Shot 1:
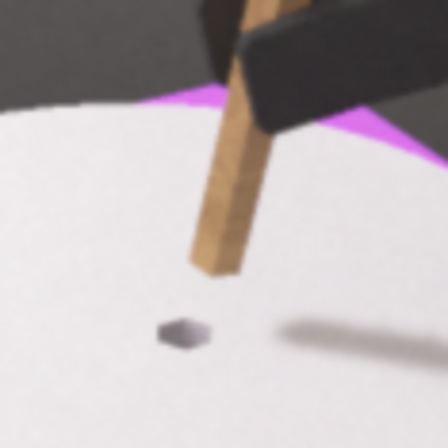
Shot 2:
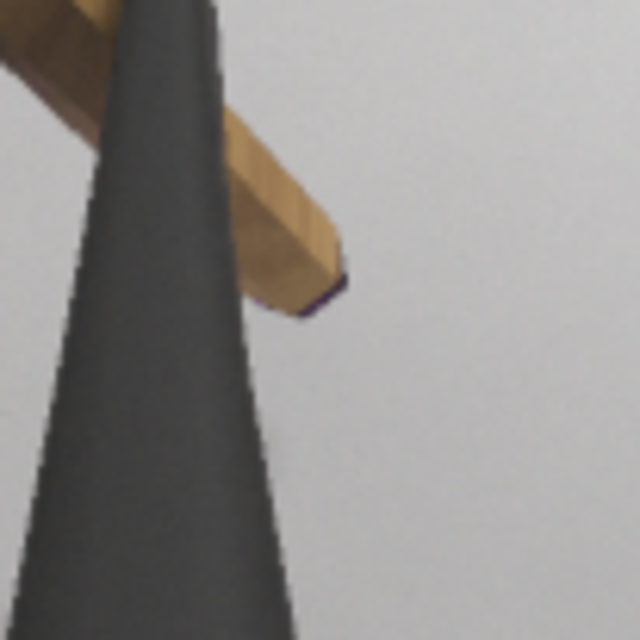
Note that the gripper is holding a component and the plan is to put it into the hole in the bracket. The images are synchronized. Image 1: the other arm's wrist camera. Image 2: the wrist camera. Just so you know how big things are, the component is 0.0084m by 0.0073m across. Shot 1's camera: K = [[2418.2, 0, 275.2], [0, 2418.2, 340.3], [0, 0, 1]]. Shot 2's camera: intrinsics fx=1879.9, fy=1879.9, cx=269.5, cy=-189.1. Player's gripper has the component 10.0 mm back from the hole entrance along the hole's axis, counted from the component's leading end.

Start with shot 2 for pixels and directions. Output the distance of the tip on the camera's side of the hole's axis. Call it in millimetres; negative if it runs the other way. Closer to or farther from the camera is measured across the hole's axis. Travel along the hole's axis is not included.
+4.7

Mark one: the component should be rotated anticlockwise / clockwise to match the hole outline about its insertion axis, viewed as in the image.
anticlockwise

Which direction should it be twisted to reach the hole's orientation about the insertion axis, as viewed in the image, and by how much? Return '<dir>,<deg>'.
counterclockwise,9
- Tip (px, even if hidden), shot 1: (215, 260)
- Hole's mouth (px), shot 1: (185, 333)
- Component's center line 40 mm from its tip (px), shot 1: (271, 31)
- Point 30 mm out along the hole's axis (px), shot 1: (190, 135)
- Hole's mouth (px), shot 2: (296, 269)
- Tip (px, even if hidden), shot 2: (295, 265)
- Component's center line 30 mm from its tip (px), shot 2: (111, 75)
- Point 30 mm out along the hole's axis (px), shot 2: (255, 67)
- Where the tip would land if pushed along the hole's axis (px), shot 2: (307, 324)
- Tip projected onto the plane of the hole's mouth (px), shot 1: (213, 324)
